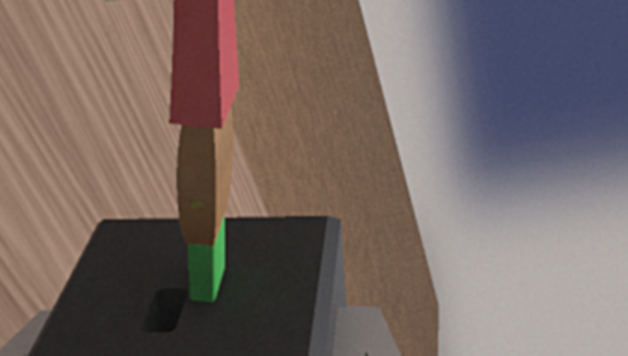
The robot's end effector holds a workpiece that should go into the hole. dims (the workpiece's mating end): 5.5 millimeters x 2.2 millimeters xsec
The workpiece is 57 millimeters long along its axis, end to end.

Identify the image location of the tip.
(207, 283)
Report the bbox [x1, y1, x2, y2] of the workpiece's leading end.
[188, 264, 225, 303]
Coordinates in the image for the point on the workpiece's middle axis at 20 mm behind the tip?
(205, 66)
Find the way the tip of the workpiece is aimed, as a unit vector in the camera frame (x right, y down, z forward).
[-0.09, 0.80, 0.59]
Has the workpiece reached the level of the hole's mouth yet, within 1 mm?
Yes
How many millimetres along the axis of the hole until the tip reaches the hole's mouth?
0.6 mm
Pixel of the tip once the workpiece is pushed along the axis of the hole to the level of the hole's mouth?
(208, 289)
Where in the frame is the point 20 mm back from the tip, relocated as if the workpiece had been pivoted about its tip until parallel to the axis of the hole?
(168, 65)
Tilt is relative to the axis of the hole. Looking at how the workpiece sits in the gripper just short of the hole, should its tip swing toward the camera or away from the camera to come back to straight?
Its tip should swing 2° toward the camera.
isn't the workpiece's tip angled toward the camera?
no
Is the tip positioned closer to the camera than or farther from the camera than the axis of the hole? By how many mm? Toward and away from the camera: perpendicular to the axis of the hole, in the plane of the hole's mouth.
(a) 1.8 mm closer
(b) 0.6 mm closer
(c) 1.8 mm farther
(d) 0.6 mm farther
c
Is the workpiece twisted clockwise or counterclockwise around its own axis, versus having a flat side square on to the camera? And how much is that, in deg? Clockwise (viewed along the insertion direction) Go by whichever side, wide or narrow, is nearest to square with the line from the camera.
Clockwise, 11 degrees
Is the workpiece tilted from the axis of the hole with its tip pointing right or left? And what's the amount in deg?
Left, 7 degrees
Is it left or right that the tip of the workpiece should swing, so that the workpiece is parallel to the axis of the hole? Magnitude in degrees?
Right, 7 degrees
